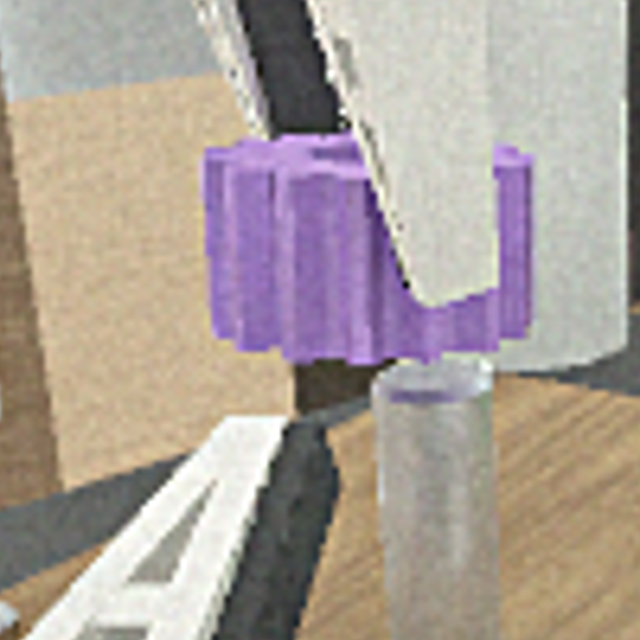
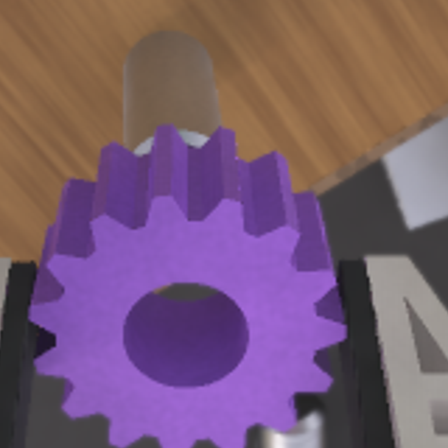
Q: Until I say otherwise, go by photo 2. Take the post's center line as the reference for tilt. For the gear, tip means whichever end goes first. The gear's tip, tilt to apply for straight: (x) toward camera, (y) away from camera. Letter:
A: x

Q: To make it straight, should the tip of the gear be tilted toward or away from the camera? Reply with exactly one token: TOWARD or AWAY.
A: TOWARD

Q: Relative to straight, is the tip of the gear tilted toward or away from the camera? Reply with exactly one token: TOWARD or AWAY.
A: AWAY

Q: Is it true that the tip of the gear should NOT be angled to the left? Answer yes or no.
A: no

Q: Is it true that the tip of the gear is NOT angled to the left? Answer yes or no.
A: yes

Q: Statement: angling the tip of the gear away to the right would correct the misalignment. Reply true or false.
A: false

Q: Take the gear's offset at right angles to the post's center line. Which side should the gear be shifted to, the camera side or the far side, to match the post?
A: The camera side, 4.2 mm.
